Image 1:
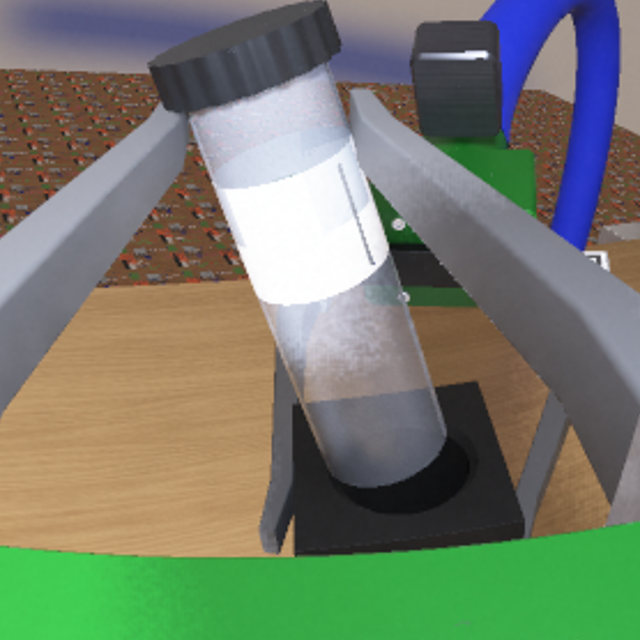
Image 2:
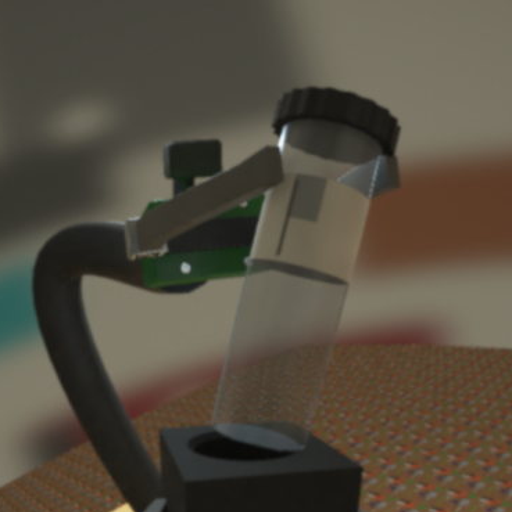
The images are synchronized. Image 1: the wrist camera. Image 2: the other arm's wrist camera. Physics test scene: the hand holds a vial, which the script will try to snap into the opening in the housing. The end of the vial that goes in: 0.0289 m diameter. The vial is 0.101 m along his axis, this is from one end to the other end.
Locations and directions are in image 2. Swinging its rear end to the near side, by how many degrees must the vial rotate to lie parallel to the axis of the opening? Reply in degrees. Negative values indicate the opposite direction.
1.4

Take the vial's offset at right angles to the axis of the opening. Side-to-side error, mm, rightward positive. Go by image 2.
4.1 mm

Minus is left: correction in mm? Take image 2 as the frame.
-4.1 mm

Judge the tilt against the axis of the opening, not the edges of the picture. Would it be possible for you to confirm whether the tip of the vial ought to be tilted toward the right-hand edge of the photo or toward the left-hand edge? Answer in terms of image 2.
It ought to be tilted toward the right-hand edge.

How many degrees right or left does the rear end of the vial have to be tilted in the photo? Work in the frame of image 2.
11.8° left.

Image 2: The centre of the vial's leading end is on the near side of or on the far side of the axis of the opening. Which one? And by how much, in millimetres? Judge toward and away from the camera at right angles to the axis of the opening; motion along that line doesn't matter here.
Near side, 1.9 mm
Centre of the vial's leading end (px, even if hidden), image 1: (386, 447)
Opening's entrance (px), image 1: (403, 462)
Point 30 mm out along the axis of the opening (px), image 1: (396, 358)
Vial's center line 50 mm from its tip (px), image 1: (321, 266)
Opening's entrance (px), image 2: (244, 443)
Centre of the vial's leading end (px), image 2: (258, 436)
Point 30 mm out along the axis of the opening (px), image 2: (246, 344)
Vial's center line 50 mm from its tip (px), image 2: (299, 272)
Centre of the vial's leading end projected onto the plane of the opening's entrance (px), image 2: (257, 445)
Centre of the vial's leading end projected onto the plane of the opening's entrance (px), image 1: (387, 456)

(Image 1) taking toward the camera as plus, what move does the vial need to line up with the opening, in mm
+2.8 mm
